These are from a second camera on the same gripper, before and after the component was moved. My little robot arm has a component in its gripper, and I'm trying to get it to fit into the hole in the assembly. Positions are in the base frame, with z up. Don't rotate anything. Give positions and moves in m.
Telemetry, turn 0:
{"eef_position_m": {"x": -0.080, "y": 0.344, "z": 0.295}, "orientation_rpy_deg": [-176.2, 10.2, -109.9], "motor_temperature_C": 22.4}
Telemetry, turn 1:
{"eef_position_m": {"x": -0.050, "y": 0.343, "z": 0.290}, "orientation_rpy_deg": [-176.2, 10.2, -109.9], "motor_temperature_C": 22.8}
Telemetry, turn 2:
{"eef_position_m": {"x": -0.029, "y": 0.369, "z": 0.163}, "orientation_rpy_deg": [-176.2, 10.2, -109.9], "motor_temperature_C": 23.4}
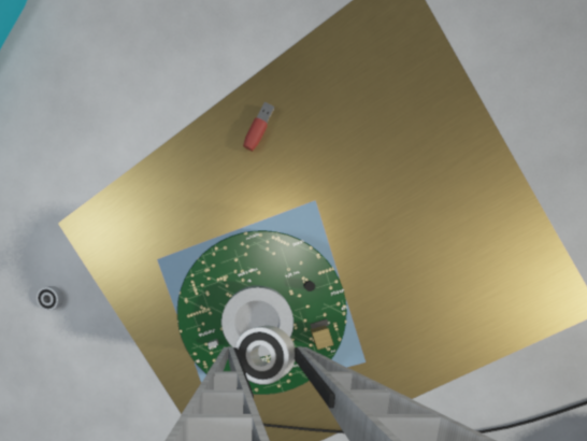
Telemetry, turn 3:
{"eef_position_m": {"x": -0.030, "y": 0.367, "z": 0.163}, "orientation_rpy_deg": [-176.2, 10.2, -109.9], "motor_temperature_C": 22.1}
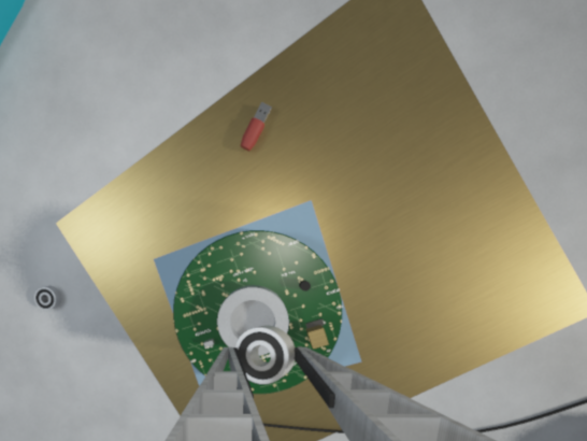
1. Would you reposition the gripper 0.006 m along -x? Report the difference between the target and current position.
{"x": -0.006, "y": 0.000, "z": 0.000}
